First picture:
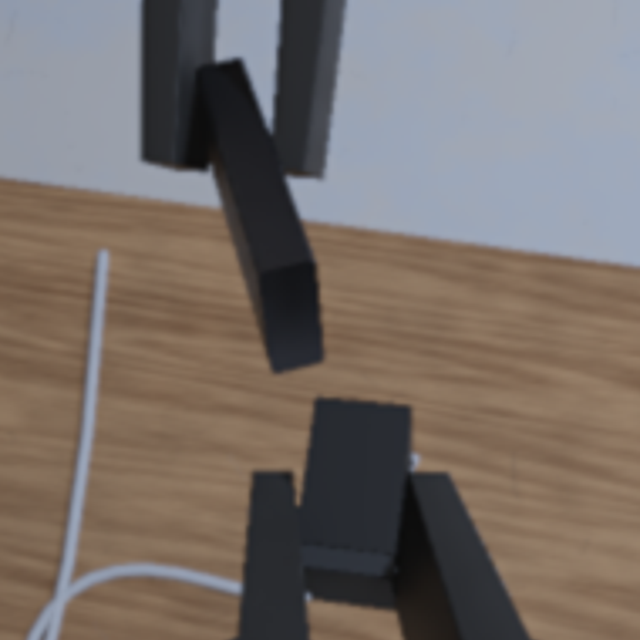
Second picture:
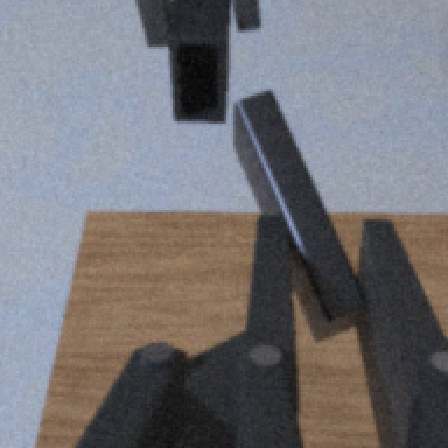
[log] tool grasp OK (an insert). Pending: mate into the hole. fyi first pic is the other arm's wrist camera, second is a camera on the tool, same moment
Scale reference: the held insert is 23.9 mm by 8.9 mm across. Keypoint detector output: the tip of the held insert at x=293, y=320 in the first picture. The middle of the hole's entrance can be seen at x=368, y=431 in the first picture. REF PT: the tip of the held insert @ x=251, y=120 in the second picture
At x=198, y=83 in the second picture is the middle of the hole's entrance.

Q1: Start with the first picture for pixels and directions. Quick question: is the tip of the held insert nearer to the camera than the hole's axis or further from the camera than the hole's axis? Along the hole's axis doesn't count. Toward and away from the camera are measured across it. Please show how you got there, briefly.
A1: The first picture: leading end at x=293, y=320, hole at x=368, y=431
The second picture: leading end at x=251, y=120, hole at x=198, y=83
Let g be the gap along the axis, d the offset away from the first picture's camera, and s the offset to the right in the first picture
s ≈ -13.4 mm
In the first picture it looks 15.1 mm out along the axis: 0.95 g - 0.3 d - 0.01 s = 15.1
In the second picture it looks 6.9 mm out along the axis: 0.7 g + 0.7 d + 0.16 s = 6.9
Solving: g = 15.1 mm, d = -2.2 mm
Answer: nearer
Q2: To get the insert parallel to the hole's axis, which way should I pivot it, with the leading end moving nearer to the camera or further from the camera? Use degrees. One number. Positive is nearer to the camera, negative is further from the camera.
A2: -20
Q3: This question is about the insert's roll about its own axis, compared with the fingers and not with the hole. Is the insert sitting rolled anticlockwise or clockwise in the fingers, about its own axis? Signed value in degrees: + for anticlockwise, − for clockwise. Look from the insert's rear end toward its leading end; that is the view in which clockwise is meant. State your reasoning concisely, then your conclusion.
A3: Across its leading end, its midline runs from x=264, y=327 to x=321, y=313
Square in the fingers, that would run from x=264, y=327 to x=321, y=314
So it's rolled about 0°
Answer: 0
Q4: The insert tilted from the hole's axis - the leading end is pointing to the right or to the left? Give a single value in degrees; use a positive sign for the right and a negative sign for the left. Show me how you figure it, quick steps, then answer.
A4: Leading end at x=293, y=320
30 mm back along its center line: x=250, y=189
If it were straight, that would be at x=319, y=146
The difference has a component of 66.3 px to the left
At about 6.13 px/mm, that's 66.3 / 6.13 = 10.8 mm
Its rear end leans asin(10.8 / 30) = 21° that way, so its leading end points to the right
Answer: +21
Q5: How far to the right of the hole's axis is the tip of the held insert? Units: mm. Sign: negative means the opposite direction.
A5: -13.4
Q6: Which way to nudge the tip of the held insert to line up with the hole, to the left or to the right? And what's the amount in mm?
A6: 13.4 mm right
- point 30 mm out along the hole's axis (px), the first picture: x=391, y=248
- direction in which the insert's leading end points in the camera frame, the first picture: [0.21, 0.79, -0.58]
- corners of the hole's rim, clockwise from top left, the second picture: x=176, y=43, x=217, y=45, x=218, y=119, x=181, y=117
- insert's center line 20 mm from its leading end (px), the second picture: x=286, y=199
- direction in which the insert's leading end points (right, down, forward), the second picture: [-0.37, -0.87, 0.34]
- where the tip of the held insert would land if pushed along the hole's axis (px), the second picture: x=253, y=73
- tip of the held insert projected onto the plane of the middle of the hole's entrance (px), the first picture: x=278, y=414
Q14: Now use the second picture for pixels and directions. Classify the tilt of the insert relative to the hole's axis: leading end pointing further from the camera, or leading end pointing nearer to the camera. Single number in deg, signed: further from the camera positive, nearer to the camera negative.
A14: -16
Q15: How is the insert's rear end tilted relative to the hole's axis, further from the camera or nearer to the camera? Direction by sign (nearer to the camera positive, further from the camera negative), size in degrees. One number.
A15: -16
